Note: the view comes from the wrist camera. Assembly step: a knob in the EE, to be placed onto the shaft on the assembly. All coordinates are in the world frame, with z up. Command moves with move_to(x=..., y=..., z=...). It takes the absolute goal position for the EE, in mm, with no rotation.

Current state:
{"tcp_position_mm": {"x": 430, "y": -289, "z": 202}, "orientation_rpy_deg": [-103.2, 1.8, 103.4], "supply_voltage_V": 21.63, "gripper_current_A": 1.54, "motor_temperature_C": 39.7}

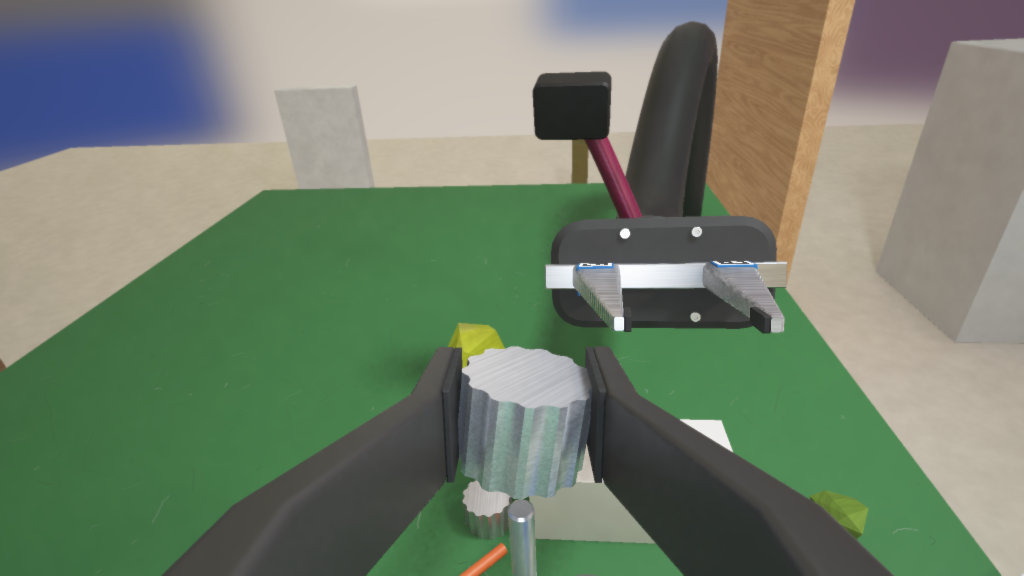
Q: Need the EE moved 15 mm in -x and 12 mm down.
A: move_to(x=415, y=-289, z=190)

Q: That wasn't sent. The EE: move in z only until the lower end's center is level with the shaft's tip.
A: move_to(x=430, y=-289, z=188)
